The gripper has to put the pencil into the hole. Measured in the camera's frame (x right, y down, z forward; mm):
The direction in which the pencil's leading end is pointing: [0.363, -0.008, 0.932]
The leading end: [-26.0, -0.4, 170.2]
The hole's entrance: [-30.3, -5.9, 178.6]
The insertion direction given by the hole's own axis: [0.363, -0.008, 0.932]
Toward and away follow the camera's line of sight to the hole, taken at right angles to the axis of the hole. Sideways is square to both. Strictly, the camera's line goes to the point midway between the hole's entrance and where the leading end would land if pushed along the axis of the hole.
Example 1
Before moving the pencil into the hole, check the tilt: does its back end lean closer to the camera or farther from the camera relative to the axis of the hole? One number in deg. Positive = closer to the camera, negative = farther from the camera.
0
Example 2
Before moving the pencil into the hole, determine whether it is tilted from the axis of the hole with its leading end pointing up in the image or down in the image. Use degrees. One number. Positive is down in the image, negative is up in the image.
0
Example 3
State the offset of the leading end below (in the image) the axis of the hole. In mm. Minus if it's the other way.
+5
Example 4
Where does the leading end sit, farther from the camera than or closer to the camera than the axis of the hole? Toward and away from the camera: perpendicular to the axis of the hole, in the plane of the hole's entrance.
closer
